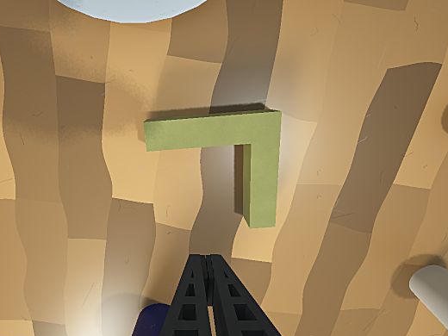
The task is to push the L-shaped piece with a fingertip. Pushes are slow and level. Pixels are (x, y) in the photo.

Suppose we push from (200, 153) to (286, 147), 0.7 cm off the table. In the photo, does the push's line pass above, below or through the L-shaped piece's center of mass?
Through it

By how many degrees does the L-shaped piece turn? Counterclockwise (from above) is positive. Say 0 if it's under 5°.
0
